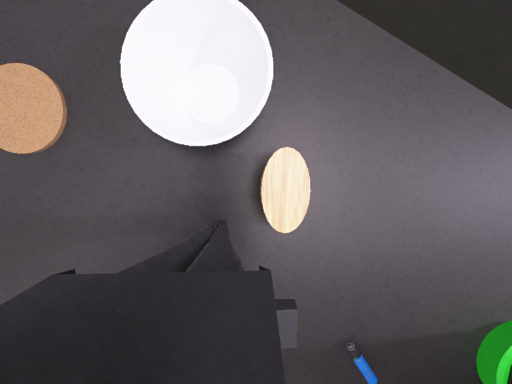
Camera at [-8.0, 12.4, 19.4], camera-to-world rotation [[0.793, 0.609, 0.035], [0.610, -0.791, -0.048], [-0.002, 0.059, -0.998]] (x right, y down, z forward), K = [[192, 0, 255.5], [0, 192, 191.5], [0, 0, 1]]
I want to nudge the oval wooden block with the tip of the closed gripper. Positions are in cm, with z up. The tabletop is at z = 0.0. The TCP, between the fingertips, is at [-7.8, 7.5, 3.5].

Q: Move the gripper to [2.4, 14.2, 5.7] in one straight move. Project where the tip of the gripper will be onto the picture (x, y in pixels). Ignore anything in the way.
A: [383, 248]

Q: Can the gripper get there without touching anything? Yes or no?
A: Yes
